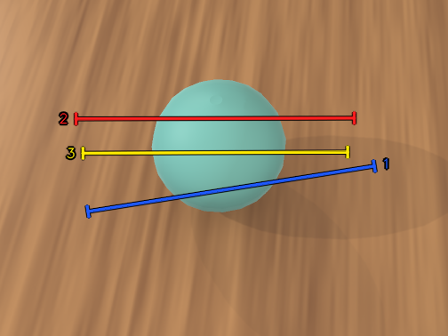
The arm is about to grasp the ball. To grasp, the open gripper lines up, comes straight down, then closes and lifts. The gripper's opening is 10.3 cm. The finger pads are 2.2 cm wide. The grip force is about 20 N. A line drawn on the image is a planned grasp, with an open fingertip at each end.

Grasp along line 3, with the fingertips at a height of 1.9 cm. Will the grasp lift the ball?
Yes
